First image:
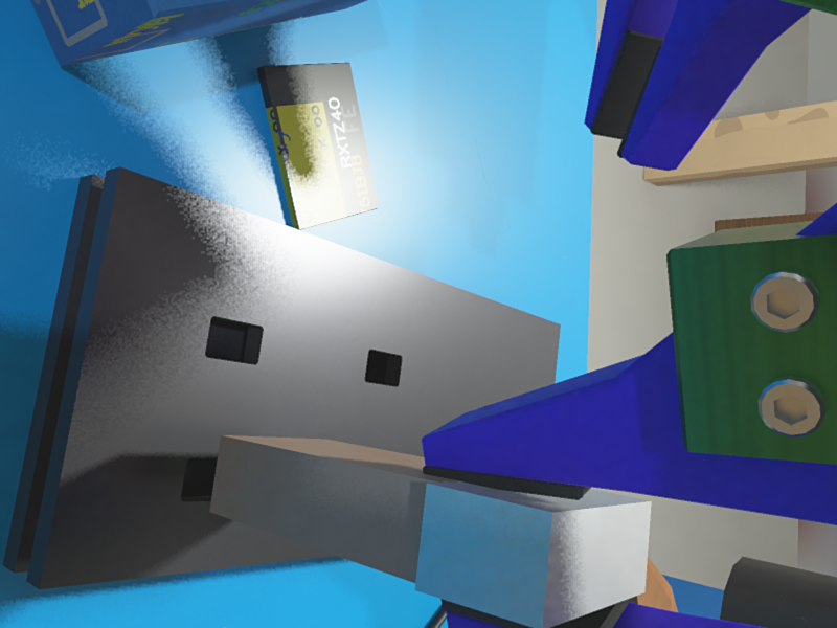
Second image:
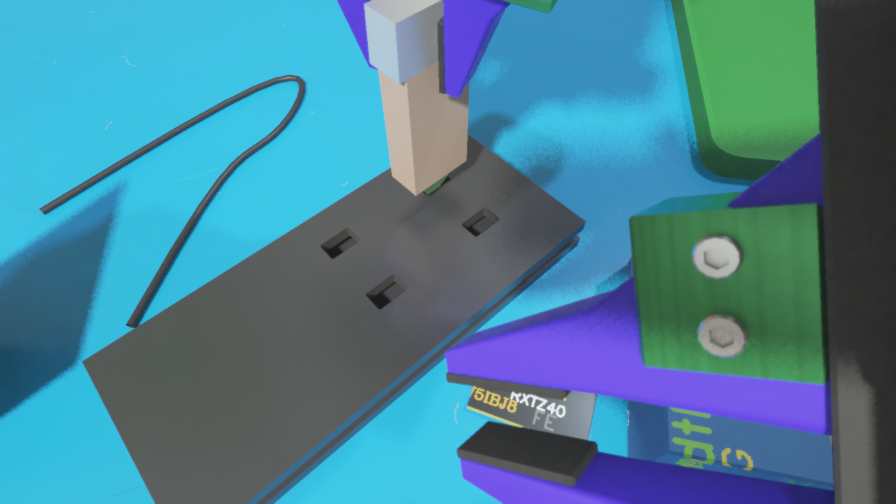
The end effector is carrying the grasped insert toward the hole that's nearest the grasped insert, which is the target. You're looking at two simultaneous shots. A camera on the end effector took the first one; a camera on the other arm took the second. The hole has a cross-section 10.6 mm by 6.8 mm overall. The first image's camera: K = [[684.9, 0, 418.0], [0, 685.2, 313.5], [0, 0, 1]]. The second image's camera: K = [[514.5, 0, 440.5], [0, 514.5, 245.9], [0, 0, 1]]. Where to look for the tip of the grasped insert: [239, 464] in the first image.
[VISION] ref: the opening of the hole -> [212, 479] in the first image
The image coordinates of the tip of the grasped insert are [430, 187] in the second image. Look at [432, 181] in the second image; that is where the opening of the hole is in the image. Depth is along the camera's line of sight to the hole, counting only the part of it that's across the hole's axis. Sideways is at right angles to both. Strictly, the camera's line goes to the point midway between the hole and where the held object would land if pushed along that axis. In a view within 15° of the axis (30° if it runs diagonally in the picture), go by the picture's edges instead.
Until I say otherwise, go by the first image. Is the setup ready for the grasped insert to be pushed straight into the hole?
No. Move the grasped insert 3.5 mm down in the image and 2.6 mm closer to the camera. Then guide it straight in.
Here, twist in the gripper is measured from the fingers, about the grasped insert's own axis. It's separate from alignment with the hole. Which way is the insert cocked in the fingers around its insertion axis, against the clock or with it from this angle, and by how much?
With the clock, 20°
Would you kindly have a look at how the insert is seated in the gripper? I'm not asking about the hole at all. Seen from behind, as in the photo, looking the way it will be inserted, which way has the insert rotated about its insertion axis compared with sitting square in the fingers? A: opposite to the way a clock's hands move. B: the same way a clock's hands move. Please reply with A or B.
B
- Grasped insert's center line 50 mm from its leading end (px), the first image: [493, 529]
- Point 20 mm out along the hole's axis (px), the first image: [292, 503]
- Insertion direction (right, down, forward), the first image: [-0.76, -0.01, 0.65]
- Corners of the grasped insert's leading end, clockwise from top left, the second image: [420, 188], [433, 180], [440, 185], [427, 194]
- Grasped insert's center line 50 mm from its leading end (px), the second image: [424, 48]
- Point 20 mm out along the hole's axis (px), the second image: [430, 135]
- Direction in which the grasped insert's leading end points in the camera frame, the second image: [0.01, 0.58, 0.82]
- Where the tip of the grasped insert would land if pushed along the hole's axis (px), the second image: [430, 191]
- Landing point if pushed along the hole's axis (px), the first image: [232, 462]
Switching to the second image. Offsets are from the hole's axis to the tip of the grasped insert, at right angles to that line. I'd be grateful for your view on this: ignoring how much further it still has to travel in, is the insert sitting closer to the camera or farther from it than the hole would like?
closer
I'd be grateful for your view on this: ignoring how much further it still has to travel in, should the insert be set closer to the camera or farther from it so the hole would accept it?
farther
